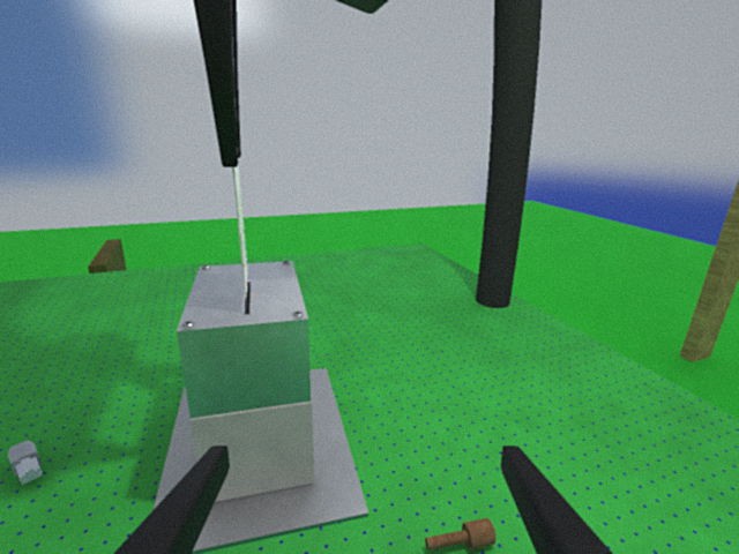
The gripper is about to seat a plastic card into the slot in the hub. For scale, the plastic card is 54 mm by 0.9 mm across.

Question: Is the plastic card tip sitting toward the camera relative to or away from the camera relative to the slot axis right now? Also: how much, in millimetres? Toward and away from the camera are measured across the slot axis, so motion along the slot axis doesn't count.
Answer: 0.1 mm away
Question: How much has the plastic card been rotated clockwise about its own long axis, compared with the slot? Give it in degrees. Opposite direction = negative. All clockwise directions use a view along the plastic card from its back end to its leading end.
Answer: 0
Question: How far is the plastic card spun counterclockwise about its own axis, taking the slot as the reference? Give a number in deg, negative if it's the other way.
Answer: 0
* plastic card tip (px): x=246, y=280
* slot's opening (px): x=247, y=296
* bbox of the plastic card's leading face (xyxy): [245, 268, 247, 296]
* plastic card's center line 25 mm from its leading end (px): x=243, y=244
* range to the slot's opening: 28.5 cm
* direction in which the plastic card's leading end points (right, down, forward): [-0.02, 0.93, 0.36]
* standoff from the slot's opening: 10.7 mm
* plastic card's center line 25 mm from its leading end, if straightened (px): x=243, y=244
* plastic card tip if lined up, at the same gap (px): x=246, y=281
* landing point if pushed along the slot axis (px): x=247, y=295
